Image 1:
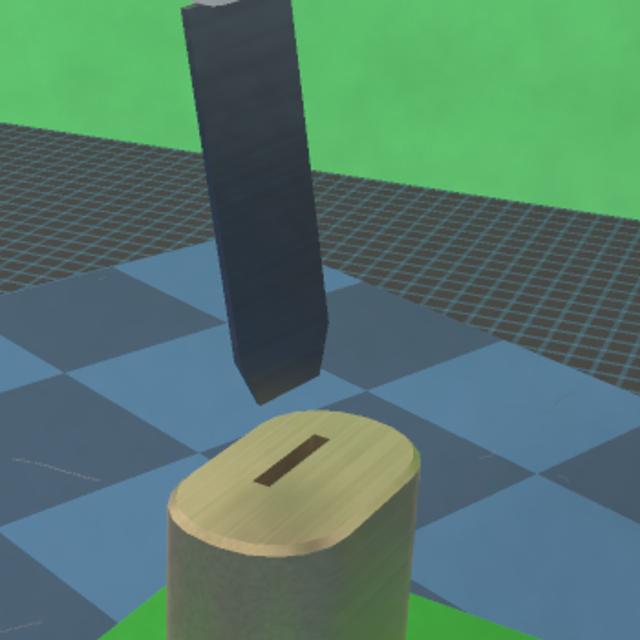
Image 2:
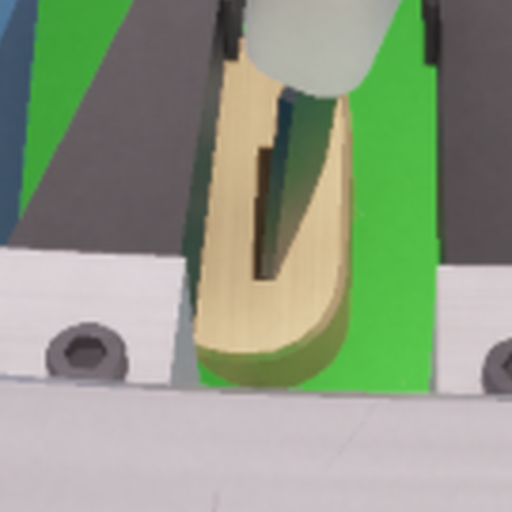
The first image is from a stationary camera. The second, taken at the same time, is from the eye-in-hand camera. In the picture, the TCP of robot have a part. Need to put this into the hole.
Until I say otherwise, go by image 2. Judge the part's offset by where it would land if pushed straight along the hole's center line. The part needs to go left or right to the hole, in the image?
Left

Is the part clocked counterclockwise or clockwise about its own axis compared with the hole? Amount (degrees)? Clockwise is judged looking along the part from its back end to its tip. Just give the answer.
clockwise, 21 deg

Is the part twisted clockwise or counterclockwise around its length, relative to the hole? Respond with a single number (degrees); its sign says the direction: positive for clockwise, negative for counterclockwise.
21

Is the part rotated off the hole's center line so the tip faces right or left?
left

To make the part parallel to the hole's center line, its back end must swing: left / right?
left

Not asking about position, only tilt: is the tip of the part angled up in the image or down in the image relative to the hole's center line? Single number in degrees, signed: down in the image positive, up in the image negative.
9

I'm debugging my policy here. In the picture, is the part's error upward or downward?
Downward

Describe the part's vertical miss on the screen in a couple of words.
Too far down
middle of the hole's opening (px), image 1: x=292, y=459
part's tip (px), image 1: x=288, y=389
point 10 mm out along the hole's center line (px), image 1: x=295, y=397
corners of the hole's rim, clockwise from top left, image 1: x=252, y=481, x=314, y=434, x=330, y=439, x=269, y=487
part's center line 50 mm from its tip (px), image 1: x=244, y=61
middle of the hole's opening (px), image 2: x=265, y=212
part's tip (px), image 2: x=291, y=239
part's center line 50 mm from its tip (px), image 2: x=315, y=67
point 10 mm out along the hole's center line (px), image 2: x=260, y=197
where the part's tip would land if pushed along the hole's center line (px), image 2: x=294, y=250
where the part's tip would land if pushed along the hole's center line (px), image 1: x=286, y=439
